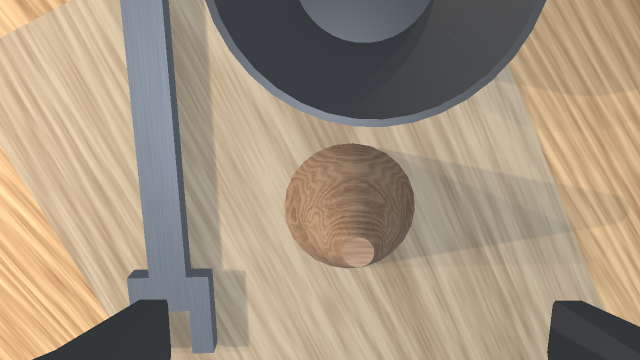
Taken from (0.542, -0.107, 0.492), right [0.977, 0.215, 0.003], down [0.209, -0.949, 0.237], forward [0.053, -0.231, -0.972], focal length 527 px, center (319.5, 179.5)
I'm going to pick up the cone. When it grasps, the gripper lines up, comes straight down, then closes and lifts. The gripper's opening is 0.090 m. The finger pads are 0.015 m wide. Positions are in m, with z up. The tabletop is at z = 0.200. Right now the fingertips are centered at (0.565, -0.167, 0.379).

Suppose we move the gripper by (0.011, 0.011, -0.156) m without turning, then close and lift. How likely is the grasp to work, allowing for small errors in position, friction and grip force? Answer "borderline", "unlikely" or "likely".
unlikely
